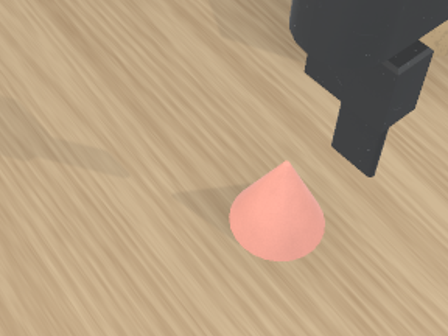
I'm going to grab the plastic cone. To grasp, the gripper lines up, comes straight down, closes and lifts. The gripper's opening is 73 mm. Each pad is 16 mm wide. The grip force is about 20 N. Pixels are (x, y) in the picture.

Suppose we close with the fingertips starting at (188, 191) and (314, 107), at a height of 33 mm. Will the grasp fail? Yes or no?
Yes
